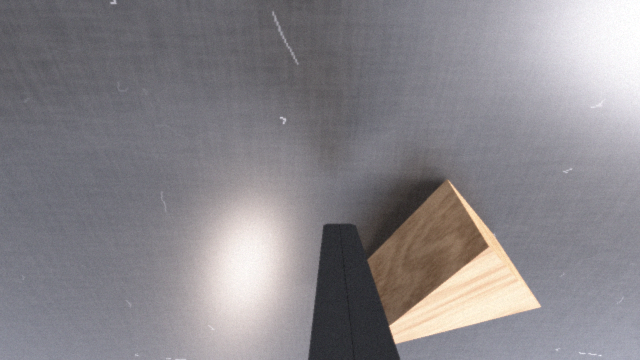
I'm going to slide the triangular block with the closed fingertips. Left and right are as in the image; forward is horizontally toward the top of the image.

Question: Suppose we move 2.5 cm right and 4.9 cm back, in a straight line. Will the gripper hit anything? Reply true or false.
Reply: true

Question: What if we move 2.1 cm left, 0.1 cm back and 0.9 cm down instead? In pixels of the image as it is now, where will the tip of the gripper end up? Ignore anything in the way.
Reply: (281, 217)
